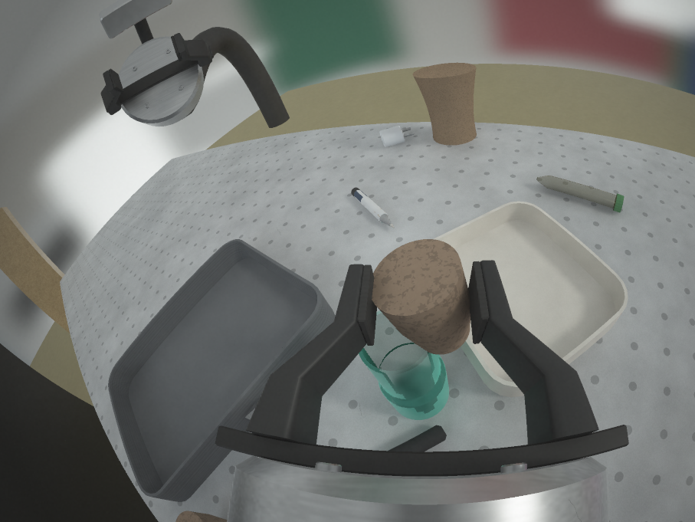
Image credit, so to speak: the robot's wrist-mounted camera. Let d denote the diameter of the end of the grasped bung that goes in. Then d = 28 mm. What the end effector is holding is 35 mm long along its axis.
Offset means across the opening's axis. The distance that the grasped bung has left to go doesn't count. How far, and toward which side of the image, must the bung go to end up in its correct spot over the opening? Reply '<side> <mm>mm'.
left 19.6mm
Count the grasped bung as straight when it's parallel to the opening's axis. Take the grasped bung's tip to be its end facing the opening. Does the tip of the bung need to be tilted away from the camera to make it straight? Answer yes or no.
yes
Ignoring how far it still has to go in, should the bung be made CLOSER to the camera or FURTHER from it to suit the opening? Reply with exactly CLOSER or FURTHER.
FURTHER
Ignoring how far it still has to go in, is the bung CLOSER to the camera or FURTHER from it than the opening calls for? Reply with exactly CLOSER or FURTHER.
CLOSER
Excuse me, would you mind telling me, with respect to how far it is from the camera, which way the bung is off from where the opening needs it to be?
Too near the camera
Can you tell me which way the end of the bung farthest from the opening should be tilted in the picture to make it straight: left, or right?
Right
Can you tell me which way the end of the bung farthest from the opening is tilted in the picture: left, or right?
Left
